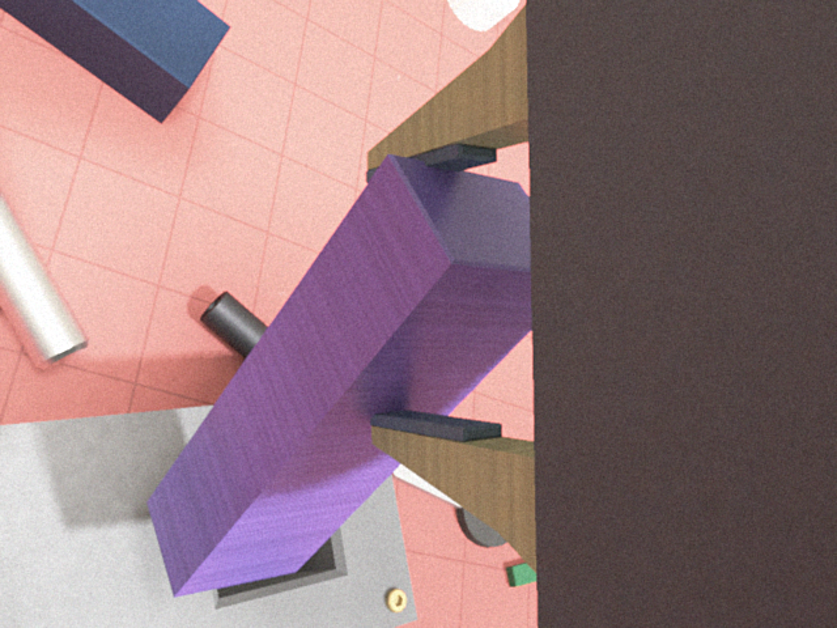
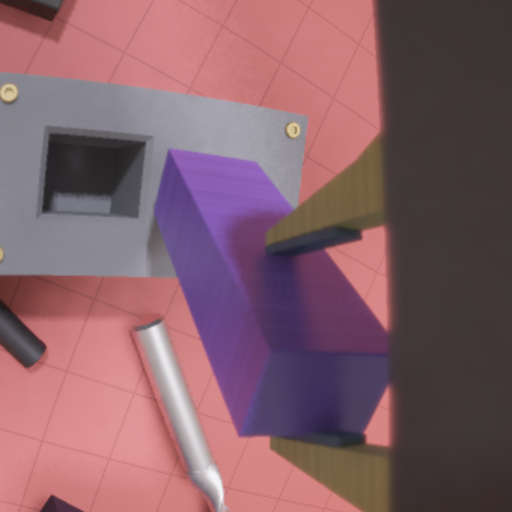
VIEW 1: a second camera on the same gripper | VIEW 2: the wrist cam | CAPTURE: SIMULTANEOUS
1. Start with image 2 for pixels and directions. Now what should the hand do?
Swing the held block's back end 23 degrees toward the top of the picture and 8 degrees further from the camera, pivoting on its tip. Move the held block 3 mm toward the top of the picture and 22 mm nearer to the camera. Then slide it straight in.
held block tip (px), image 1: (222, 539)
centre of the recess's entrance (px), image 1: (276, 529)
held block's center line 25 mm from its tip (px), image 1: (288, 459)
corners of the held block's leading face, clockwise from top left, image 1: (145, 503), (263, 488), (294, 573), (172, 598)
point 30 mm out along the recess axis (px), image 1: (352, 516)
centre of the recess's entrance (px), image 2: (95, 176)
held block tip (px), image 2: (204, 185)
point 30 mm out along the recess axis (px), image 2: (123, 174)
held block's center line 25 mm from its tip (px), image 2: (230, 231)
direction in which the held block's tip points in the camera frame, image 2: [-0.35, -0.62, 0.70]
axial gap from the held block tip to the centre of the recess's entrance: 24 mm
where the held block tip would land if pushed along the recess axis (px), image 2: (173, 184)
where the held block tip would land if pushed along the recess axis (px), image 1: (171, 547)
